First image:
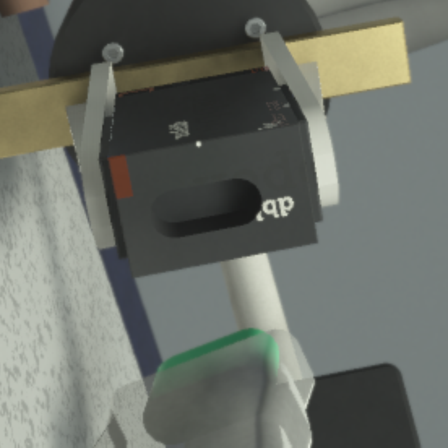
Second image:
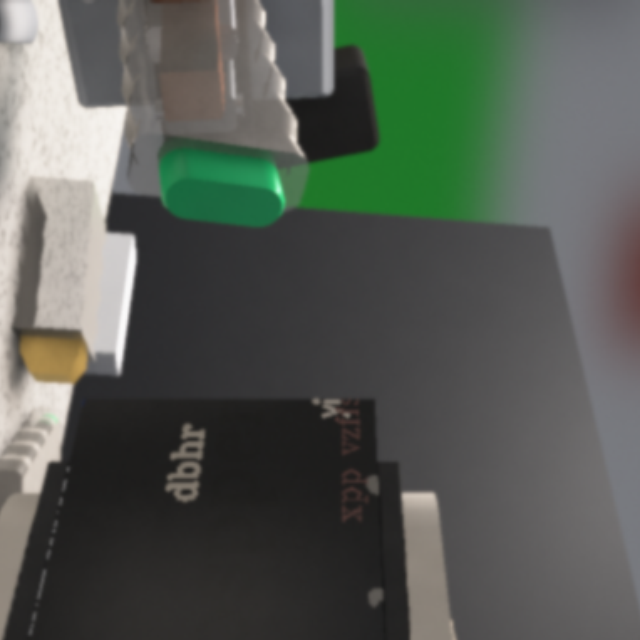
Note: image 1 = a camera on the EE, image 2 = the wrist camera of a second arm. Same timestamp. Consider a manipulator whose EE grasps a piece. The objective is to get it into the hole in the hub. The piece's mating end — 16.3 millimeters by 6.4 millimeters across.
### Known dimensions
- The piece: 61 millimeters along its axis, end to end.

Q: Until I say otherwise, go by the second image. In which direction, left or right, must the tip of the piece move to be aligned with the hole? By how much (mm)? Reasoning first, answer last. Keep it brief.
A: Tip at (224, 203), hole at (221, 456)
Gap along the axis ≈ 37.7 mm
Pushed straight in, it lands at (198, 413)
Its miss has a component of 27.6 px left
Scale that way ≈ 9.27 px/mm
Offset = 27.6 / 9.27 = 3.0 mm
Answer: right, 3.0 mm

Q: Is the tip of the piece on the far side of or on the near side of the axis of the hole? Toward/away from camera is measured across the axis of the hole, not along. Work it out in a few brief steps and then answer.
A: The second image: tip at (224, 203), hole at (221, 456)
The first image: tip at (217, 363), hole at (206, 208)
Let g be the gap along the axis, d the offset away from the second image's camera, and s the offset to the right in the second image
s ≈ -3.0 mm
In the second image it looks 32.9 mm out along the axis: 0.76 g - 0.65 d - 0.01 s = 32.9
In the first image it looks 19.2 mm out along the axis: 0.33 g - 0.93 d - 0.16 s = 19.2
Solving: g = 37.4 mm, d = -6.9 mm
Answer: near side

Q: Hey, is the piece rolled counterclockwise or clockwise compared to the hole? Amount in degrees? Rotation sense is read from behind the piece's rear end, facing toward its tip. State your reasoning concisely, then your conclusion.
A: Across its tip, its midline runs from (166, 196) to (281, 210)
Matched to the hole, that would run from (166, 209) to (282, 197)
So it's rolled about 15° counterclockwise
Answer: counterclockwise, 15 degrees

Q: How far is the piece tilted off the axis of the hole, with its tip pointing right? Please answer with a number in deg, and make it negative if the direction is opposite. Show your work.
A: Tip at (224, 203)
50 mm back along its center line: (194, 31)
If it were straight, that would be at (246, 24)
The difference has a component of 51.6 px left
At about 6.15 px/mm, that's 51.6 / 6.15 = 8.4 mm
Its rear end leans asin(8.4 / 50) = 10° that way, so its tip points right
Answer: 10

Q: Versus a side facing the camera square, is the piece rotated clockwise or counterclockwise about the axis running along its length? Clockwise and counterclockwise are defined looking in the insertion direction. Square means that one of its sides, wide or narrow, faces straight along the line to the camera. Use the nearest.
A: counterclockwise

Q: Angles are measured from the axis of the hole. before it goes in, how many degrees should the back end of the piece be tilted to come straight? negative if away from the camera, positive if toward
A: +3°

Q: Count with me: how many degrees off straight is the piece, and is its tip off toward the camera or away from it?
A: 3 degrees, toward the camera.

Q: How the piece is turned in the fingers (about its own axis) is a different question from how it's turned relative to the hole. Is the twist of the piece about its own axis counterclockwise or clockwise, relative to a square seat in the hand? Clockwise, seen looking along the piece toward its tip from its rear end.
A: counterclockwise

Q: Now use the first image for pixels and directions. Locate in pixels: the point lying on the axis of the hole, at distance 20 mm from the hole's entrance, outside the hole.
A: (214, 255)

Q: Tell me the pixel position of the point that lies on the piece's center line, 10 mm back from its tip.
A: (208, 405)

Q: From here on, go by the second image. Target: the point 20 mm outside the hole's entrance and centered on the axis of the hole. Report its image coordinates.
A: (233, 334)

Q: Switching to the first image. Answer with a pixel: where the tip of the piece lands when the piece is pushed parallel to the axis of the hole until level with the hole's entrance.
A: (201, 251)
